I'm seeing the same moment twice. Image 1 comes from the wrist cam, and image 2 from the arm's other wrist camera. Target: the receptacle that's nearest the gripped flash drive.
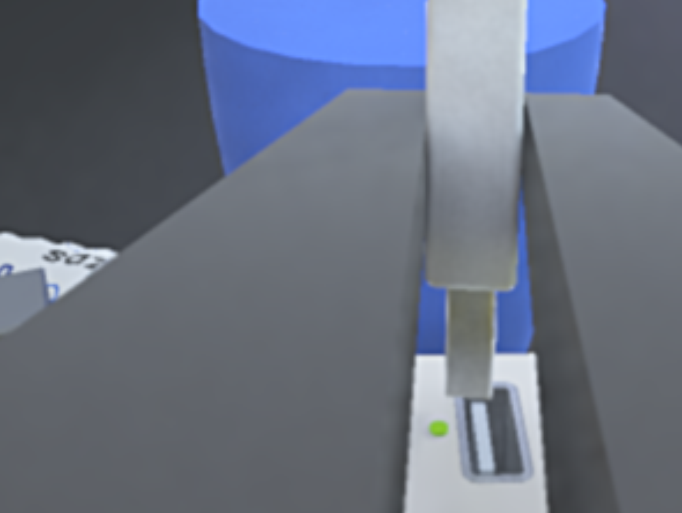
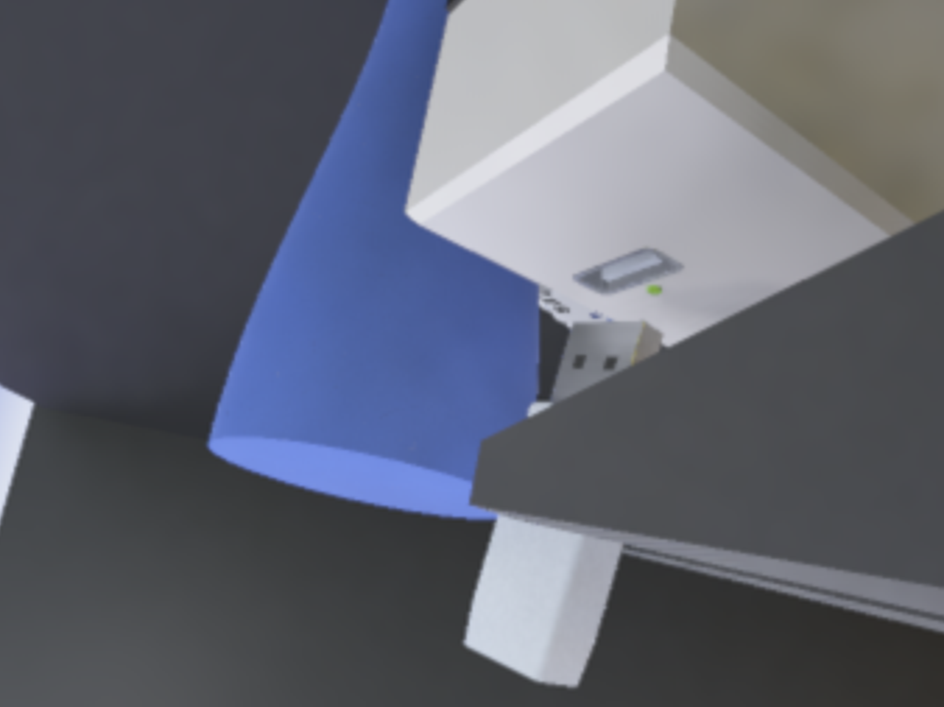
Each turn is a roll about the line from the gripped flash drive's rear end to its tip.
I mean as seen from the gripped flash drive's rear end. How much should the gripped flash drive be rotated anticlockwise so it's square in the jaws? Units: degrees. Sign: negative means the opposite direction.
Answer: 4
